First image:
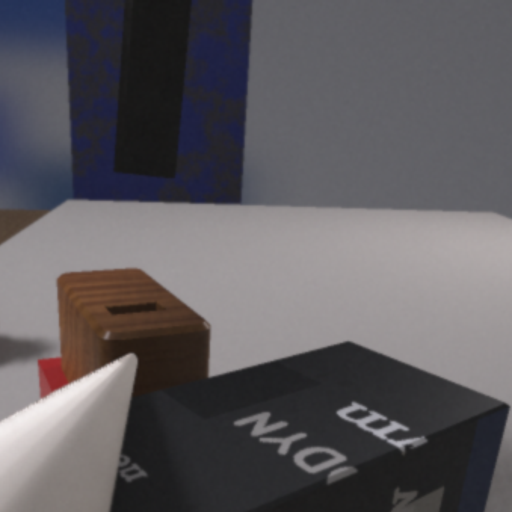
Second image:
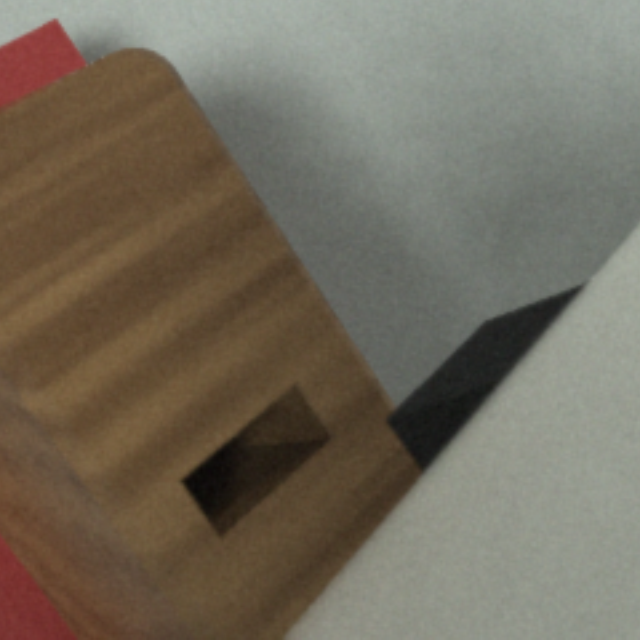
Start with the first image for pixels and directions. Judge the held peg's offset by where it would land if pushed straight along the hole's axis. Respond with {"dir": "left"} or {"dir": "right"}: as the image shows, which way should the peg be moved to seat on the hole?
{"dir": "left"}

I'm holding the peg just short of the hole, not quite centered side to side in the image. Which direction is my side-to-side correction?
Leftward.

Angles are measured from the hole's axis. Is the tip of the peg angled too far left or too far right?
Too far left

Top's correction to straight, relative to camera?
6° toward the camera.

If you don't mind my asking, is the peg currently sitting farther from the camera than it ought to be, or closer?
farther

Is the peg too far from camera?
Yes

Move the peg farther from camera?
No
